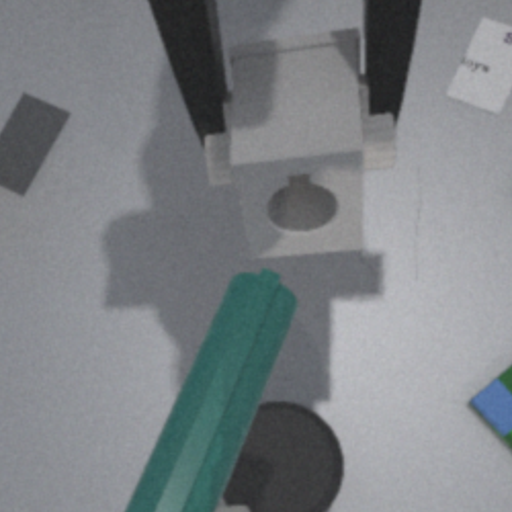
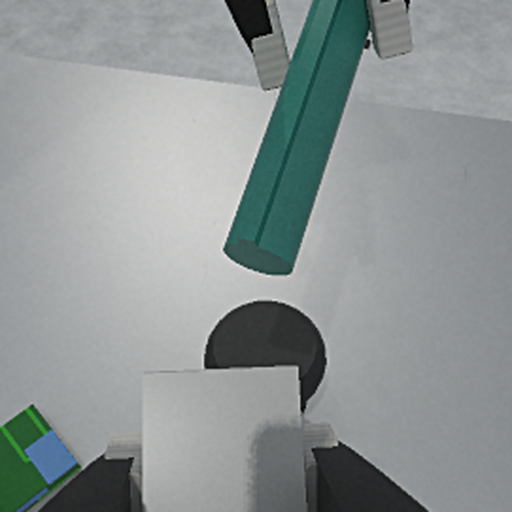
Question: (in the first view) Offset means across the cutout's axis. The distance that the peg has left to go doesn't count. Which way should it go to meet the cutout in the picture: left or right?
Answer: Right

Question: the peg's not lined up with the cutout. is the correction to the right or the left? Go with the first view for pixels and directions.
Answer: to the right

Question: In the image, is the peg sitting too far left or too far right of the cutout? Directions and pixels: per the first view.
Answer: Left

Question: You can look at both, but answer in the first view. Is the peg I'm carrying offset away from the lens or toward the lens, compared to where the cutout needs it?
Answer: It's offset toward the lens.

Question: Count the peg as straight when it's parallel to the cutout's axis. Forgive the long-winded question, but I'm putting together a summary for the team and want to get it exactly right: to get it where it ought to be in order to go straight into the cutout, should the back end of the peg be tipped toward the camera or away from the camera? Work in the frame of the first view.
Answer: Toward

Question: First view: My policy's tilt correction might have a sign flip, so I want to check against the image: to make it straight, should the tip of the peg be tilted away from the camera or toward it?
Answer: The tip should be tilted away from the camera.

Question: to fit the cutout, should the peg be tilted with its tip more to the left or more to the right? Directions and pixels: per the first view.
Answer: left

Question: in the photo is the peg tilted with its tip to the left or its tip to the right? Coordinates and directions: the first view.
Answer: right

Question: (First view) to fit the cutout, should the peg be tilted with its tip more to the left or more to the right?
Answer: left

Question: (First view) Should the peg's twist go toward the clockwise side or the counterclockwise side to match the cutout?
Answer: counterclockwise
